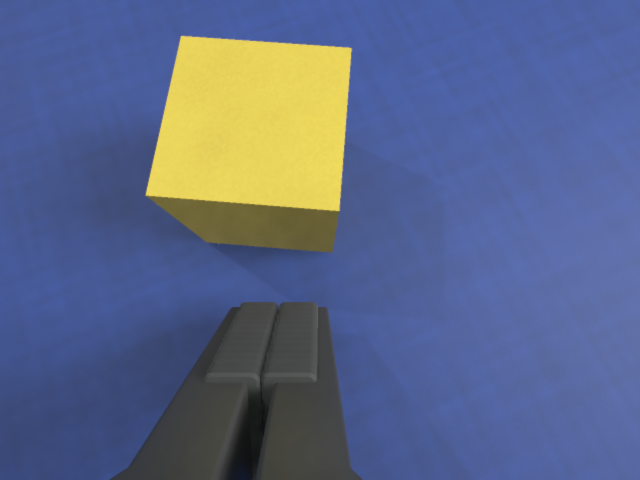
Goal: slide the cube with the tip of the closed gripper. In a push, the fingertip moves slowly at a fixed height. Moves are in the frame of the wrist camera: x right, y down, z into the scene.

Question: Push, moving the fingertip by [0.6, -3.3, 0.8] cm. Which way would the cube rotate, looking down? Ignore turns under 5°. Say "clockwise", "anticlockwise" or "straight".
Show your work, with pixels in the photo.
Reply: The push goes from [280, 344] to [307, 217].
In the photo, it goes mostly up.
The center of mass is at [267, 160]. Projected to the push's height, it's at [273, 177].
The push's line passes right of the center of mass.
Pushing up, right of the center of mass, turns it counterclockwise.
Answer: anticlockwise

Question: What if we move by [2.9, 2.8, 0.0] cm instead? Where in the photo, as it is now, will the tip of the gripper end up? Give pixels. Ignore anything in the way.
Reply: [395, 456]
